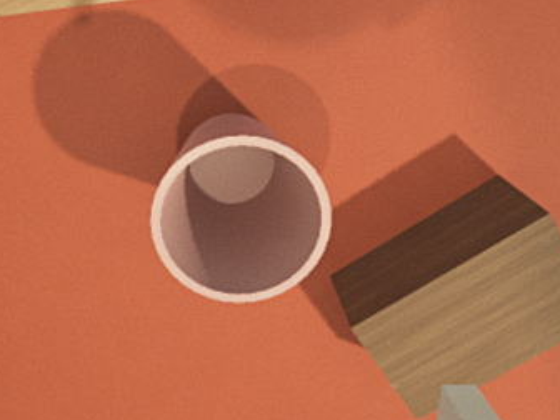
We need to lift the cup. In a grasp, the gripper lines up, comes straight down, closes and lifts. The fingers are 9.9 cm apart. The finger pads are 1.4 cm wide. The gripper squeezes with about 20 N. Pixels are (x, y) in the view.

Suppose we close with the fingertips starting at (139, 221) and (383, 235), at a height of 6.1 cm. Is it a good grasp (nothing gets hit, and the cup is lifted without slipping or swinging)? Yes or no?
Yes
